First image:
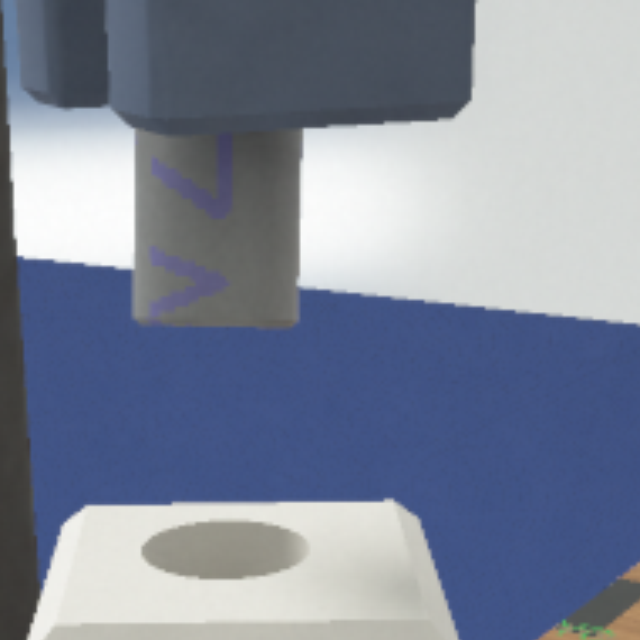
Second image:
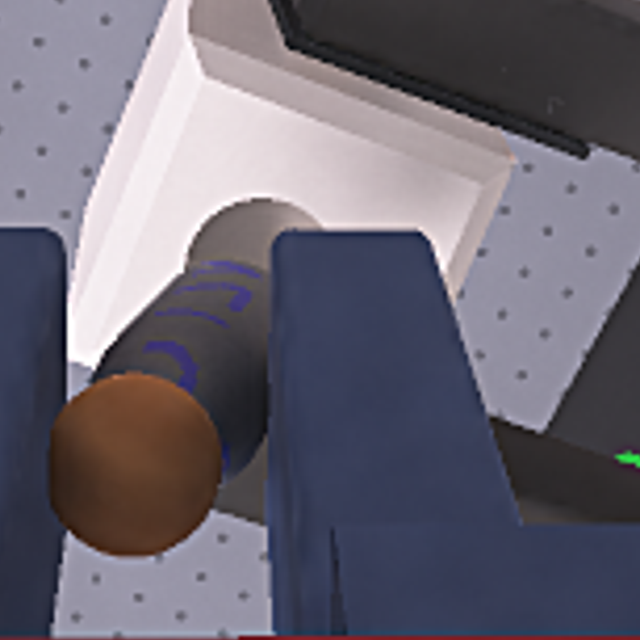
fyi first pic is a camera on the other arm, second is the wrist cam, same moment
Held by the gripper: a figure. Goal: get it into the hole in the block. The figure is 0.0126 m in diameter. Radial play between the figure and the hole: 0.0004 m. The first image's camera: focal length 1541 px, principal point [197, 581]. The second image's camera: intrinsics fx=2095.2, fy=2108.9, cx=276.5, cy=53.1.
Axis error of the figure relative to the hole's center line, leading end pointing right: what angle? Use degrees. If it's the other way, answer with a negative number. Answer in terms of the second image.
11
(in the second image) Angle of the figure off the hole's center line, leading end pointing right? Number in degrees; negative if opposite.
11
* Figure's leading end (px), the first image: [215, 326]
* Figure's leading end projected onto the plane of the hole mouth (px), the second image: [227, 265]
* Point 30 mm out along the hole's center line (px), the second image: [271, 411]
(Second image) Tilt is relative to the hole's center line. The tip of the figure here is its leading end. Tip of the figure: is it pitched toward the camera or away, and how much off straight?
Away, 7°
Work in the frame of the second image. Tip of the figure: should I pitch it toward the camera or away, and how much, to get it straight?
Toward, 7°
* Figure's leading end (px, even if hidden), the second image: [228, 337]
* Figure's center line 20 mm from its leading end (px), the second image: [175, 408]
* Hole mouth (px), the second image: [261, 272]
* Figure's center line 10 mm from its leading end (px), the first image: [217, 192]
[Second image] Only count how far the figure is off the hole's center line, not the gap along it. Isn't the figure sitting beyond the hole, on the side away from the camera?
No
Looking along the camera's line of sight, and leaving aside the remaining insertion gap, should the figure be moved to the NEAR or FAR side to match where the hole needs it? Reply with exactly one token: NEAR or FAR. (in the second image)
FAR
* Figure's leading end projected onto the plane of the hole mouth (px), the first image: [219, 535]
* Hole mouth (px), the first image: [225, 548]
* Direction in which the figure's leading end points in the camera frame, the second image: [0.16, -0.11, 0.98]
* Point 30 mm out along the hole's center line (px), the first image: [218, 156]
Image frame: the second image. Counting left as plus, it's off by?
3 mm
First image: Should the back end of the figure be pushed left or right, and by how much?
Left, 2°
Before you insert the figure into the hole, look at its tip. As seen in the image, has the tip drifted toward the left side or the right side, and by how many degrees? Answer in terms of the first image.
The left side, 2 degrees
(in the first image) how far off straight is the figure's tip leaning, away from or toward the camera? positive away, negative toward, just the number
-13°
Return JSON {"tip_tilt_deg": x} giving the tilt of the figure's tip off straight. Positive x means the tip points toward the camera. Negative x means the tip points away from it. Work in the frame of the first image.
{"tip_tilt_deg": 13}
